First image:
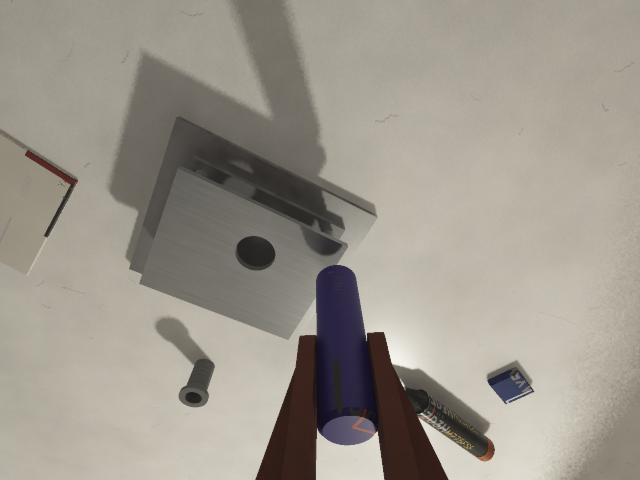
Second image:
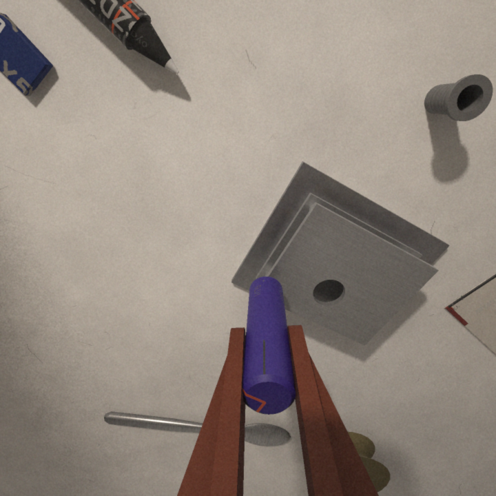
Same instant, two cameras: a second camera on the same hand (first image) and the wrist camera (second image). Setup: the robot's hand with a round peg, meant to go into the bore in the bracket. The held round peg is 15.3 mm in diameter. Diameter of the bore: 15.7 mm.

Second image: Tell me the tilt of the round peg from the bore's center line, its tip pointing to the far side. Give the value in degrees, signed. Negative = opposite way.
3.8
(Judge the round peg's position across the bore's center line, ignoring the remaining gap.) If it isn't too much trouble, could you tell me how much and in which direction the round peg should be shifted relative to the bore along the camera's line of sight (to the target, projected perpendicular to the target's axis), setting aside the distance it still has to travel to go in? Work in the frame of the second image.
14.0 mm away from the camera
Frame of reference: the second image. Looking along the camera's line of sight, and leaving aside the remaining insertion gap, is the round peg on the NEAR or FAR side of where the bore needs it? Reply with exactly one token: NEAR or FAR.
NEAR
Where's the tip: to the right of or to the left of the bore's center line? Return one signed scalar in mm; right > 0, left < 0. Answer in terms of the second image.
-28.9
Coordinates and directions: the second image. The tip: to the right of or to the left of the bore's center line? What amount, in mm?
Left, 28.9 mm
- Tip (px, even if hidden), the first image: (336, 279)
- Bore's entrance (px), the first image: (255, 253)
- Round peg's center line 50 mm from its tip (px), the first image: (346, 400)
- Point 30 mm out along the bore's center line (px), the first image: (239, 301)
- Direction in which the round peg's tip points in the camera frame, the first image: [-0.01, -0.53, 0.85]
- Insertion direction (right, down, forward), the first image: [-0.01, -0.47, 0.88]
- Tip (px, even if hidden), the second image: (265, 289)
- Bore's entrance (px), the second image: (328, 292)
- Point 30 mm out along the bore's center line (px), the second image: (344, 337)
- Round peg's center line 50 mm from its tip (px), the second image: (267, 376)
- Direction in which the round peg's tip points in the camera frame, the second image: [0.05, -0.39, 0.92]
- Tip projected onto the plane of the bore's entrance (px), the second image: (265, 280)
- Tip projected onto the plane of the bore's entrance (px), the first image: (335, 267)
